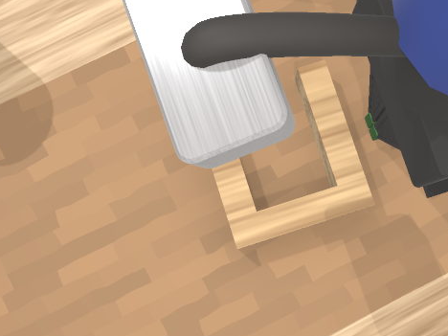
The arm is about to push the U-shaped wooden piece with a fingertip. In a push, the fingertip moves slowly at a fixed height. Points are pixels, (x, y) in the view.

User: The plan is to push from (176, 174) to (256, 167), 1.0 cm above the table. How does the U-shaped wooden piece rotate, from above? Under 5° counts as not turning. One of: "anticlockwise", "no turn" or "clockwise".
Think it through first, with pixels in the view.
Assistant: In the view, it goes mostly right.
The center of mass is at (284, 168).
The push's line passes through the center of mass.
Pushing right, through the center of mass, slides it with almost no turn.
Answer: no turn
